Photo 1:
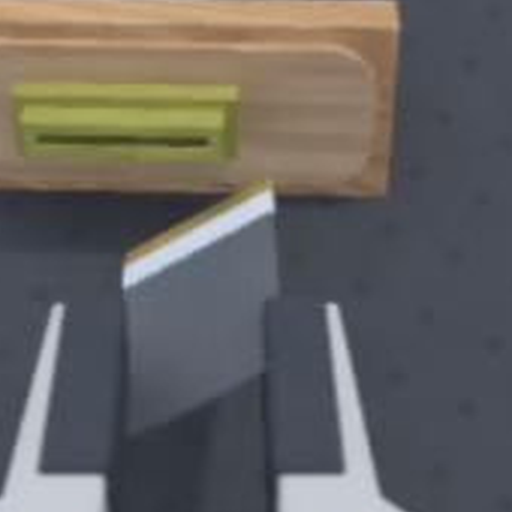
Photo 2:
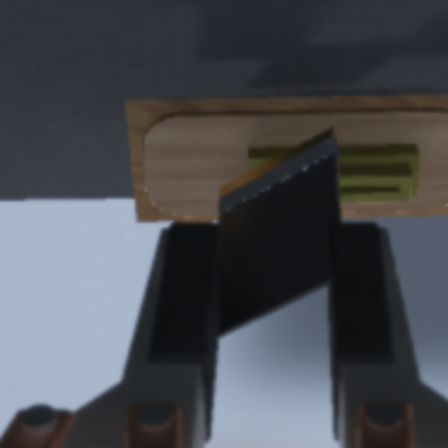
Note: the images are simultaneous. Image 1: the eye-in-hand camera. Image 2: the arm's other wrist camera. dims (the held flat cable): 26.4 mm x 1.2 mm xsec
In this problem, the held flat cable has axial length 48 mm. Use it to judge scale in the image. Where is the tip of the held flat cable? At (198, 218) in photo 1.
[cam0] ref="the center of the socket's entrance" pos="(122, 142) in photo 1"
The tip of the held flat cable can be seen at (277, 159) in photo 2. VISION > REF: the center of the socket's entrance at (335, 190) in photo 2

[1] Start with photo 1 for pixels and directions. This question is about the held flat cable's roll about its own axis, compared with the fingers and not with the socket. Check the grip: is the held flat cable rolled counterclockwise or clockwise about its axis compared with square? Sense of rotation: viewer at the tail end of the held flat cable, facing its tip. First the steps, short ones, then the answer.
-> Across its tip, its midline runs from (128, 256) to (270, 179)
Square in the fingers, that would run from (114, 218) to (281, 218)
So it's rolled about 32° counterclockwise
Final answer: Counterclockwise

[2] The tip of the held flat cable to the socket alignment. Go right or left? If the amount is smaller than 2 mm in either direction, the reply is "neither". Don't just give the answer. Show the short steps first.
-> Tip at (198, 218), socket at (122, 142)
Gap along the axis ≈ 5.1 mm
Pushed straight in, it lands at (199, 202)
Its miss has a component of 85.4 px right
Scale that way ≈ 6.31 px/mm
Offset = 85.4 / 6.31 = 13.5 mm
Final answer: Left

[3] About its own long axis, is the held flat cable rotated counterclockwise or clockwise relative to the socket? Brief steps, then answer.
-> Across its tip, its midline runs from (128, 256) to (270, 179)
Matched to the socket, that would run from (114, 218) to (281, 218)
So it's rolled about 32° counterclockwise
Final answer: Counterclockwise

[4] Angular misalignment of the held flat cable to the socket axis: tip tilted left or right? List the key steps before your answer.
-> Tip at (198, 218)
30 mm back along its center line: (195, 327)
If it were straight, that would be at (186, 329)
The difference has a component of 8.3 px right
At about 7.14 px/mm, that's 8.3 / 7.14 = 1.2 mm
Its tail end leans asin(1.2 / 30) = 2° that way, so its tip points left
Final answer: Left

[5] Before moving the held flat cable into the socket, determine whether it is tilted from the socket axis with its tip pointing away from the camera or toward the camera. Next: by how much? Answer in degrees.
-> Away, 1°

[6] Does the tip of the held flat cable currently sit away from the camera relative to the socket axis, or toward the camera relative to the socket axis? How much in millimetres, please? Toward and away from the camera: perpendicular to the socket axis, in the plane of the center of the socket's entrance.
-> Away, 8.7 mm

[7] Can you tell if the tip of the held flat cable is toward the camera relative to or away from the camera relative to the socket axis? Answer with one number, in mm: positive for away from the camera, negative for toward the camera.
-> 8.7
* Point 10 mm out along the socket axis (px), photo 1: (116, 173)
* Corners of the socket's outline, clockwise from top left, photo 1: (36, 136), (208, 139), (208, 148), (37, 145)
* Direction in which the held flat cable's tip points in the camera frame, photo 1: [0.00, -0.57, 0.82]
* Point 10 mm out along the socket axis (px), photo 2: (338, 216)
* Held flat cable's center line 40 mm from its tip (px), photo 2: (274, 279)
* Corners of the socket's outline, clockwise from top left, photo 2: (270, 188), (400, 185), (399, 192), (270, 195)
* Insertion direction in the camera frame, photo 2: [-0.04, -0.56, 0.83]
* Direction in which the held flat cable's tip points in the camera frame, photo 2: [0.00, -0.57, 0.82]
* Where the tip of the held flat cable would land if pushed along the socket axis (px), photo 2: (276, 146)
